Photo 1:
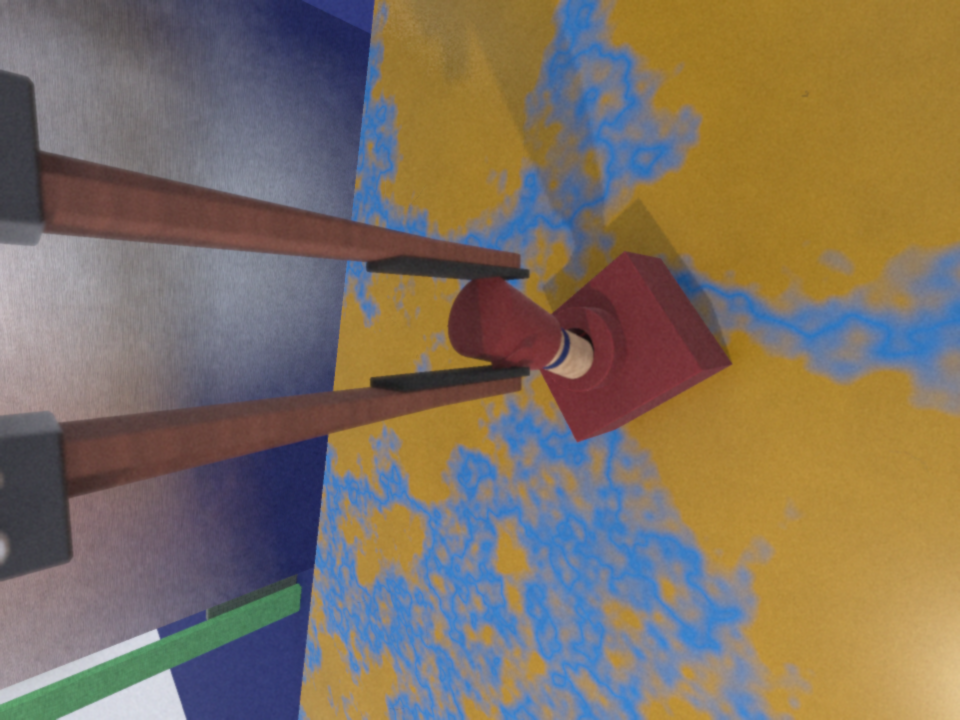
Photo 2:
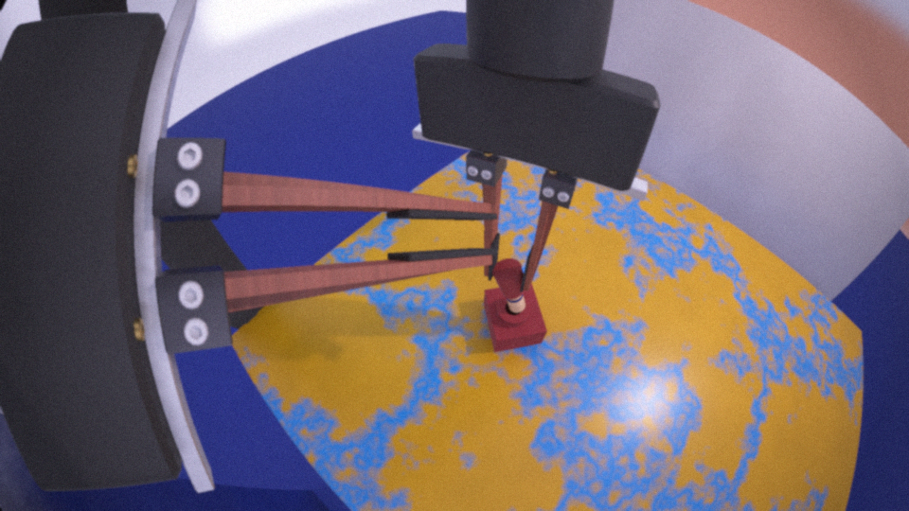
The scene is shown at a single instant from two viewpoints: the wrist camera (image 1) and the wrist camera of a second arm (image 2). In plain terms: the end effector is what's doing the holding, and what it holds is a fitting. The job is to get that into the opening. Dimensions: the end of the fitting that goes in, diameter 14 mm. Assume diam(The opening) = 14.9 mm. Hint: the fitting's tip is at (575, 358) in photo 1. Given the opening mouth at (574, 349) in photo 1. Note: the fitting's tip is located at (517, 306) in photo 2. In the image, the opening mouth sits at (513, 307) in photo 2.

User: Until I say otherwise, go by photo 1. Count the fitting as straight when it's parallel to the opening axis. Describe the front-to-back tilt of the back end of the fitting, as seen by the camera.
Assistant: Leaning toward the camera

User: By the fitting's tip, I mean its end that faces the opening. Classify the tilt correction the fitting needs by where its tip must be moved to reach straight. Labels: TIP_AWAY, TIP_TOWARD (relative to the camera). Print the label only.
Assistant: TIP_TOWARD

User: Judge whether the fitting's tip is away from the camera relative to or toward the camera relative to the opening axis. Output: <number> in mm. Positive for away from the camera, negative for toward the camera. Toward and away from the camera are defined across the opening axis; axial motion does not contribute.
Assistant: -1.4

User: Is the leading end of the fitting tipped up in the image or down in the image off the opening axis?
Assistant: down

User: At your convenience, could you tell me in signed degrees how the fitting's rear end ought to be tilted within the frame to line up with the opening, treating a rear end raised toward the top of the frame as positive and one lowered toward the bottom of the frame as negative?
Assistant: -17°
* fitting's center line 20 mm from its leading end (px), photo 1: (540, 343)
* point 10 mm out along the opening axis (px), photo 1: (557, 351)
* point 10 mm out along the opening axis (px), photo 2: (514, 302)
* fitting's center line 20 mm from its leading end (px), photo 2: (513, 292)
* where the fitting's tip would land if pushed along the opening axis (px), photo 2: (517, 307)
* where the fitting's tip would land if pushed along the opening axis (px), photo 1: (579, 358)
